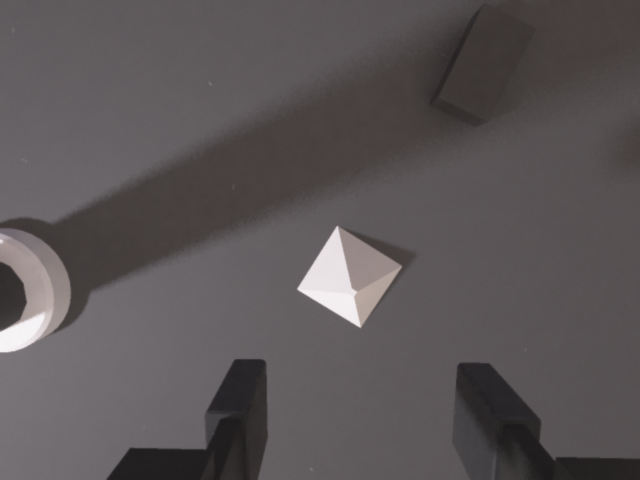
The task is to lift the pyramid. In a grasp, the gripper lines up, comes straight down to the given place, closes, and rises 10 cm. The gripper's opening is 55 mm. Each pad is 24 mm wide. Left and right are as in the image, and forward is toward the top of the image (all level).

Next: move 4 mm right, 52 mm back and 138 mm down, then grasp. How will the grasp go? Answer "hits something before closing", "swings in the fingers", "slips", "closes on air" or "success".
closes on air

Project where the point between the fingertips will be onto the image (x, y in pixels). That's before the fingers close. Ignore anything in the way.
(347, 352)

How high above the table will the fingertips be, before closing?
25 mm
